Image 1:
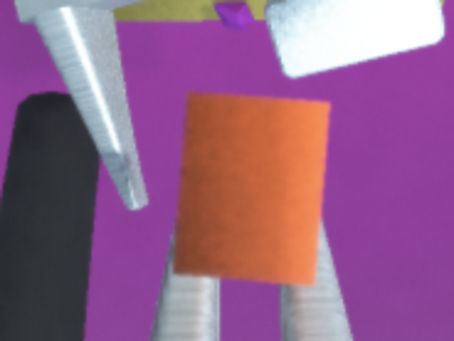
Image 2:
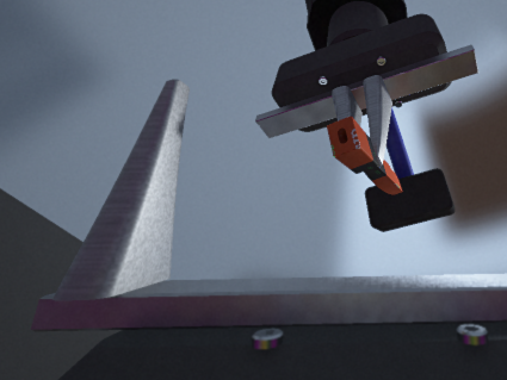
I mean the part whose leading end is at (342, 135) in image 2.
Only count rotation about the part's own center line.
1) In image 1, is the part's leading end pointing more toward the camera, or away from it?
Away
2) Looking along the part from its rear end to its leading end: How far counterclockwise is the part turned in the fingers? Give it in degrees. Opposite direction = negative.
-5.6
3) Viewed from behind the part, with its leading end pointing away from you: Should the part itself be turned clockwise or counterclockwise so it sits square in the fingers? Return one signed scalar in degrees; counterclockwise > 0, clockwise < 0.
5.6
